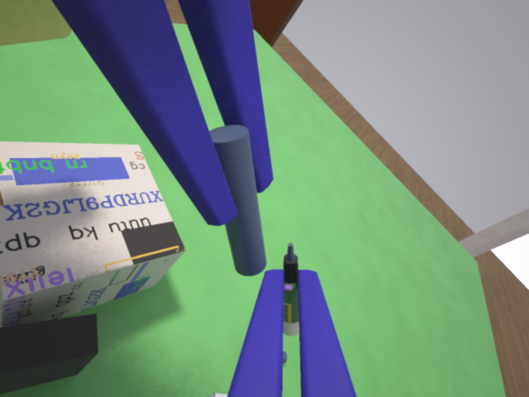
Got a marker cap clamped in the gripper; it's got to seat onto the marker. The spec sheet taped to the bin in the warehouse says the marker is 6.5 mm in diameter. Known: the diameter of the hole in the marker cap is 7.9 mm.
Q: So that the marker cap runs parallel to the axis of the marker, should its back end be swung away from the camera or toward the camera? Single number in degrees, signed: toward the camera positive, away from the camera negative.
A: 1
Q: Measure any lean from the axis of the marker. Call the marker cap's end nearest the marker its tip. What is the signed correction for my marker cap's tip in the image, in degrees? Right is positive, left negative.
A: -2°
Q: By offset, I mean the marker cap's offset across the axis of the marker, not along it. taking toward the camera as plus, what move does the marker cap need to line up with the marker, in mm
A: -10.6 mm
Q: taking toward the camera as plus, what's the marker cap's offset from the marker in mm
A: +10.6 mm
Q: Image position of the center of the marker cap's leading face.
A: (250, 264)
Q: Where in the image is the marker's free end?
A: (290, 244)
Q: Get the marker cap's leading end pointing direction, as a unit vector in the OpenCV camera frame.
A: [0.11, 0.81, 0.58]
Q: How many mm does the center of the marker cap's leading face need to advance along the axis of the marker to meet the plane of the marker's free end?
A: 1.8 mm
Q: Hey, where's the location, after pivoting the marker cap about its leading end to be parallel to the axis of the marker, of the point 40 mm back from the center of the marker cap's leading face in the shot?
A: (238, 164)
